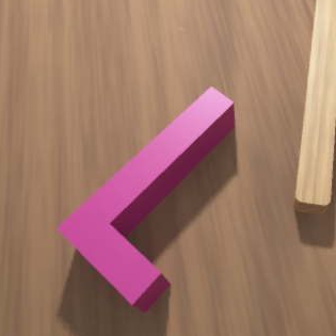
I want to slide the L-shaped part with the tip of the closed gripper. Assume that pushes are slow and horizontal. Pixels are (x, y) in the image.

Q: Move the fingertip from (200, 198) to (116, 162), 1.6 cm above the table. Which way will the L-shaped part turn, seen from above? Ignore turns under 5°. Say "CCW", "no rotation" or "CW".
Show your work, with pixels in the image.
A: In the image, it goes mostly left.
The center of mass is at (151, 192).
The push's line passes above the center of mass.
Pushing left, above the center of mass, turns it counterclockwise.
Answer: CCW
